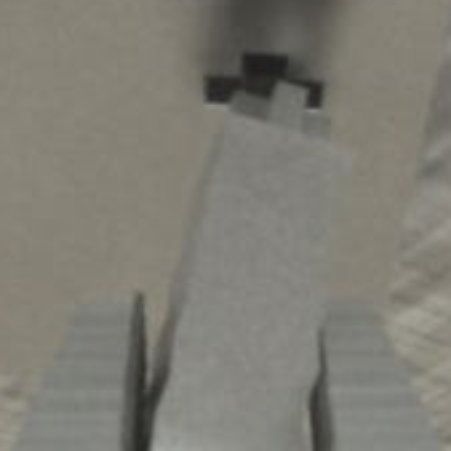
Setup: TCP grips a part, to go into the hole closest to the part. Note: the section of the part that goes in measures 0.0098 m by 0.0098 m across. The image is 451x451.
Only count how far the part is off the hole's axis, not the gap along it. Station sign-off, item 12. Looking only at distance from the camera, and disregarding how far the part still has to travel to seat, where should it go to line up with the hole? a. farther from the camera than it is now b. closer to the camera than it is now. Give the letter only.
b
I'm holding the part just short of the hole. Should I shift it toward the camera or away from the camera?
I should shift it toward the camera.
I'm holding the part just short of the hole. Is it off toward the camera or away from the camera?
It's off away from the camera.
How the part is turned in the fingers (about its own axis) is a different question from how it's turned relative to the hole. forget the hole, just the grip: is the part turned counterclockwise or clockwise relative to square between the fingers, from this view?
clockwise
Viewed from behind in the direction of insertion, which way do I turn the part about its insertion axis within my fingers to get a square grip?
Anticlockwise
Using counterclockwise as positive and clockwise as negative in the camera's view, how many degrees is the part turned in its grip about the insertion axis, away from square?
-12.5°
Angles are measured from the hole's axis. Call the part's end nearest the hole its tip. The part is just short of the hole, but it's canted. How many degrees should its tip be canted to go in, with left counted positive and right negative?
+7.3°
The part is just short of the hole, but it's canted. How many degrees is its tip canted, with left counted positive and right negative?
-7.3°
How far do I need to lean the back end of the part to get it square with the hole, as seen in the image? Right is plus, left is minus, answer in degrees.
7.3°
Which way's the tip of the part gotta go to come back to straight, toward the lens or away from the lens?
Away
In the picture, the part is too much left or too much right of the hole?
Too much right
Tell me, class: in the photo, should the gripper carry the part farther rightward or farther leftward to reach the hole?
It should carry it farther leftward.
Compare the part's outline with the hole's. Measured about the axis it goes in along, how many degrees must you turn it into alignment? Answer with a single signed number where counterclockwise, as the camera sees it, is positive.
+12.9 degrees
